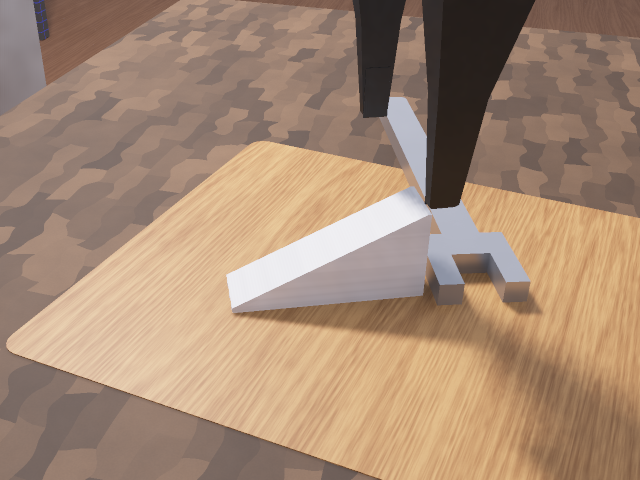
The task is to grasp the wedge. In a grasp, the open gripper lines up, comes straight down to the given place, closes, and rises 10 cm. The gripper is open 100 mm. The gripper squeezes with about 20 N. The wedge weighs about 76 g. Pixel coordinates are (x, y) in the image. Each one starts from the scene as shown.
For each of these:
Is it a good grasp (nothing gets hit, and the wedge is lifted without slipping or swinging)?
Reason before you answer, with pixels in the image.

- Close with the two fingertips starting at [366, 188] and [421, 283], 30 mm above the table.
Way in: clear.
The fingers overlap it by 16 mm from their tips.
Width at the pads: 30 mm
Once gripped, the pads press on it head-on.
Weight: about 76 g
Center of mass: [352, 258], 21 mm horizontally from the middle of where it's gripped
The pads can hold that.
Answer: Yes.

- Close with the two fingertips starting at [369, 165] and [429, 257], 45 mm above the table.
Way in: clear.
The fingers overlap it by 3 mm from their tips.
Width at the pads: 30 mm
Once gripped, the pads press on it head-on.
Weight: about 76 g
Center of mass: [352, 258], 27 mm horizontally from the middle of where it's gripped
The pads can hold that.
Answer: Yes.

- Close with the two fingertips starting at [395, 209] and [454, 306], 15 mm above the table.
Way in: clear.
The fingers overlap it by 34 mm from their tips.
Width at the pads: 30 mm
Once gripped, the pads press on it head-on.
Weight: about 76 g
Center of mass: [352, 258], 35 mm horizontally from the middle of where it's gripped
The pads can hold that.
Answer: Yes.

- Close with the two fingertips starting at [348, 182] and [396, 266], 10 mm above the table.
Way in: a finger hits the wedge at [414, 204].
Answer: No.

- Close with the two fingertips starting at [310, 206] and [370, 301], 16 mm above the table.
Way in: clear.
The fingers overlap it by 19 mm from their tips.
Width at the pads: 32 mm
Once gripped, the pads press on it head-on.
Weight: about 76 g
Center of mass: [352, 258], 4 mm horizontally from the middle of where it's gripped
The pads can hold that.
Answer: Yes.

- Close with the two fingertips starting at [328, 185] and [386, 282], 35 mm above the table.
Way in: clear.
The fingers overlap it by 2 mm from their tips.
Width at the pads: 31 mm
Once gripped, the pads press on it about 5° from head-on.
Weight: about 76 g
Center of mass: [352, 258], 6 mm horizontally from the middle of where it's gripped
The pads can hold that.
Answer: Yes.
